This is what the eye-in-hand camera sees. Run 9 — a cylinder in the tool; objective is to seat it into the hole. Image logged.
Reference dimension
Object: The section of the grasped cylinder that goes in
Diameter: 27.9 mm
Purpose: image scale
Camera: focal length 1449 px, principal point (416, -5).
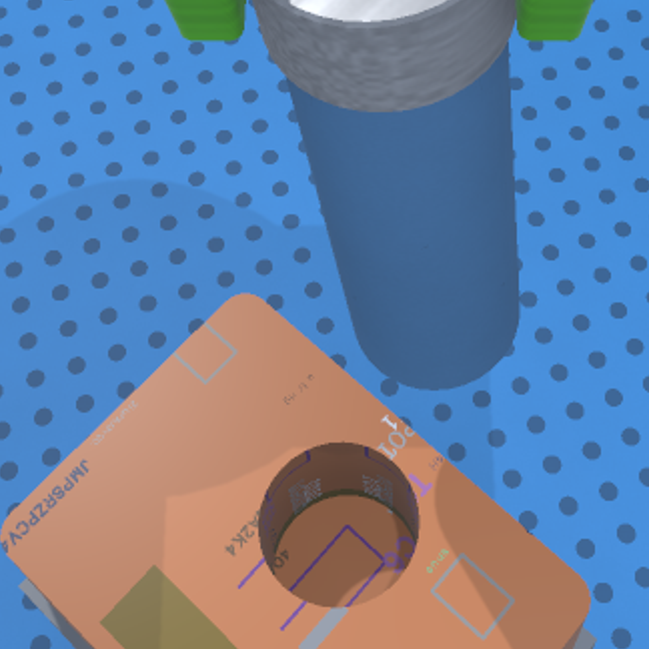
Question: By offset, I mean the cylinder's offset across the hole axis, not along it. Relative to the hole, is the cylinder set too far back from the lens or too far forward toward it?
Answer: Too far back from the lens, 21.6 mm.
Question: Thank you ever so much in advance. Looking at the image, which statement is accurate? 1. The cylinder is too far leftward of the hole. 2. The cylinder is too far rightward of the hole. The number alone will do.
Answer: 2
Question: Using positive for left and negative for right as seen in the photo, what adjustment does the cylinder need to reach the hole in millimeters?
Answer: +18.7 mm
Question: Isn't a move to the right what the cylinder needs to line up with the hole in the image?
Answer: No
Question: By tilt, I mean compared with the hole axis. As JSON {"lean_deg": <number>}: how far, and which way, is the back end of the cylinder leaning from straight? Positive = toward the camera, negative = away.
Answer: {"lean_deg": -2}
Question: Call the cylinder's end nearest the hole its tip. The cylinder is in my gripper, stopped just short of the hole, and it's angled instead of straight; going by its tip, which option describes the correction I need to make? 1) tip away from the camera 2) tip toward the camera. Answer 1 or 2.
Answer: 1
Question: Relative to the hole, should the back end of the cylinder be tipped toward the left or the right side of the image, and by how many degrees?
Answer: Toward the right side, 4 degrees
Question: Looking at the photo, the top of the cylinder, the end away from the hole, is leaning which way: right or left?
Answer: left
